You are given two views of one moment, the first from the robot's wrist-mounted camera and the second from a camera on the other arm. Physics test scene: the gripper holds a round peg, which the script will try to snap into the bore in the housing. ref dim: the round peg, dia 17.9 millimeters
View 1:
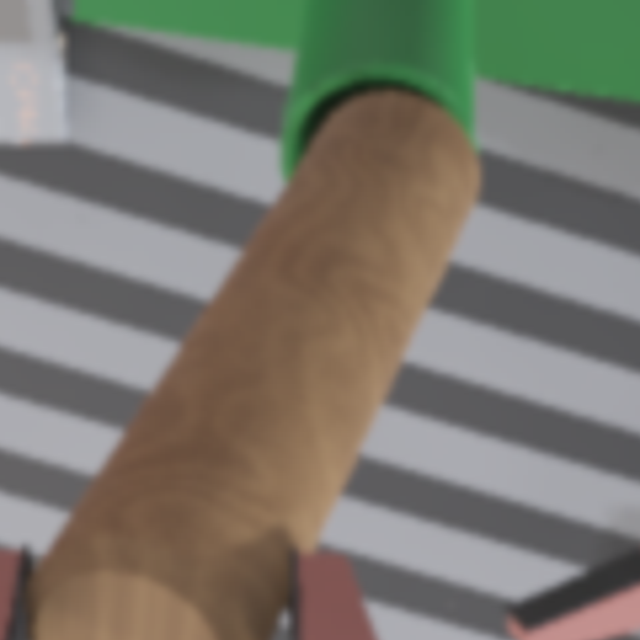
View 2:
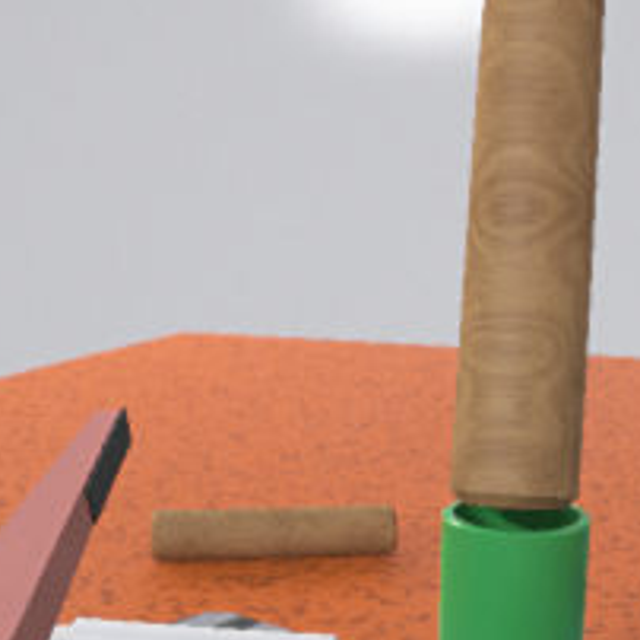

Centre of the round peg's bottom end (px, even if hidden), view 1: (399, 165)
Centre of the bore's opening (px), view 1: (377, 158)
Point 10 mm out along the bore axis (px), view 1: (374, 197)
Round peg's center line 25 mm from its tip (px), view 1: (340, 272)
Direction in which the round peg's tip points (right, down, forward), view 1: [0.28, -0.55, 0.78]
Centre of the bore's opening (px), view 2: (516, 513)
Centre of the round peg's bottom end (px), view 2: (513, 505)
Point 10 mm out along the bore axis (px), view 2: (520, 443)
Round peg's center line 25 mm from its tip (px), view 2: (524, 325)
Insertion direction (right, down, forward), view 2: [-0.04, 0.99, 0.17]
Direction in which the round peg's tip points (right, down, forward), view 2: [-0.06, 1.00, -0.04]
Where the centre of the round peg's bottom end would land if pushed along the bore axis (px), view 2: (513, 517)
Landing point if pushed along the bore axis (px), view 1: (399, 159)
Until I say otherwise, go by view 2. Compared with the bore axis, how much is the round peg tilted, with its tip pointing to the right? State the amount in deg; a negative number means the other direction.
-1
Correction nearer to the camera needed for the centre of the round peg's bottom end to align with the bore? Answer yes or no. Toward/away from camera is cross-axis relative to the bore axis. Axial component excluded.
No
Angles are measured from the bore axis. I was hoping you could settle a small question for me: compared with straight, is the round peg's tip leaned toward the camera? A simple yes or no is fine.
Yes
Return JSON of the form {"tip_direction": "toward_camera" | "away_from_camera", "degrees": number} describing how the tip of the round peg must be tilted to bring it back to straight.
{"tip_direction": "away_from_camera", "degrees": 12}
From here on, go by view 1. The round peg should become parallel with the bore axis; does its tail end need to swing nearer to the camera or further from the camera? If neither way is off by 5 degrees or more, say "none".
none
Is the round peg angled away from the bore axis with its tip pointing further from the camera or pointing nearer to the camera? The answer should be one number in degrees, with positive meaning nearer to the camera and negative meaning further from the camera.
2
